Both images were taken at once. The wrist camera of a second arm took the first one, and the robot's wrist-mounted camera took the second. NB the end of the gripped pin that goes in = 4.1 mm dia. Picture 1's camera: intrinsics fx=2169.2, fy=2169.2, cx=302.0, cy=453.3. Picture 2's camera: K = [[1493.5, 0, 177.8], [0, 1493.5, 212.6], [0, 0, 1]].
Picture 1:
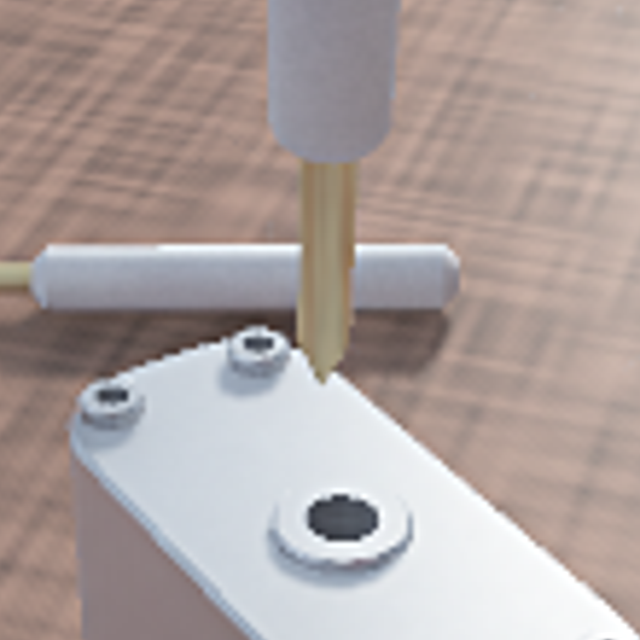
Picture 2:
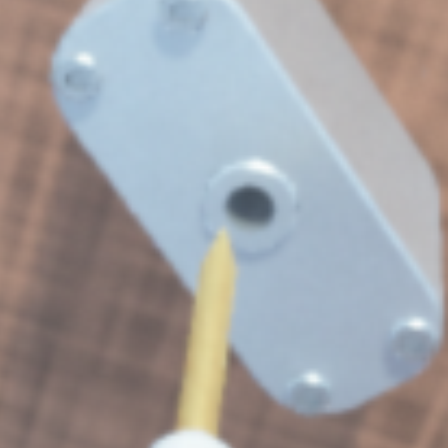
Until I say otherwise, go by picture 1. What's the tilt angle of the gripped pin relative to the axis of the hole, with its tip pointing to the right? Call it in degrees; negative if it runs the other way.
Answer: -1
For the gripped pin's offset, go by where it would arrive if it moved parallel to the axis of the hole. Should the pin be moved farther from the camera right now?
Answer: No
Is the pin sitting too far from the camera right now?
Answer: Yes
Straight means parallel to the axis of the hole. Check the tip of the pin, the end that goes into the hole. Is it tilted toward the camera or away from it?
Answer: Away from it
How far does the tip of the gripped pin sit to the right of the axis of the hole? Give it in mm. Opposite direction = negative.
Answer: -1.8
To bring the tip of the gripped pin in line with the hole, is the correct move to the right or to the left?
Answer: Right
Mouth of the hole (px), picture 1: (342, 518)
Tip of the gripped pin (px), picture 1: (322, 382)
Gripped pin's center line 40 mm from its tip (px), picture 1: (333, 39)
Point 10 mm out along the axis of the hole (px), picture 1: (344, 421)
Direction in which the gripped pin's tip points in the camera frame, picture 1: [-0.01, 0.54, 0.84]
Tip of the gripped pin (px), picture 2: (223, 230)
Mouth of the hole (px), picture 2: (249, 208)
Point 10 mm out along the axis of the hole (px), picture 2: (241, 242)
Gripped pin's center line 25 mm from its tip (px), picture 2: (200, 401)
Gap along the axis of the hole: 12.1 mm
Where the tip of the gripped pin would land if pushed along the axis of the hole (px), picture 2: (235, 189)
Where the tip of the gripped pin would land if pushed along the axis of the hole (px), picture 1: (320, 499)
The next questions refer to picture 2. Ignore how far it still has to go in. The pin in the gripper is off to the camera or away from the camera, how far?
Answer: To the camera, 2.0 mm.
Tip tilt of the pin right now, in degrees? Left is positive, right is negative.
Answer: +5°
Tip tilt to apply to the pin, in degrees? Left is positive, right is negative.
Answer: -5°
